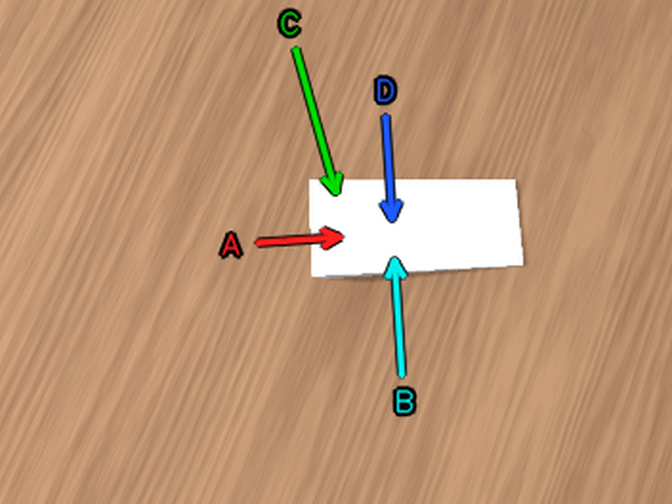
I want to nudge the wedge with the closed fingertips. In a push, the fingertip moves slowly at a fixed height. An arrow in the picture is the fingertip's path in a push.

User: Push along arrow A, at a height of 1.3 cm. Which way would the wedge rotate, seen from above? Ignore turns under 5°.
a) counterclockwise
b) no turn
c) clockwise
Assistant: b
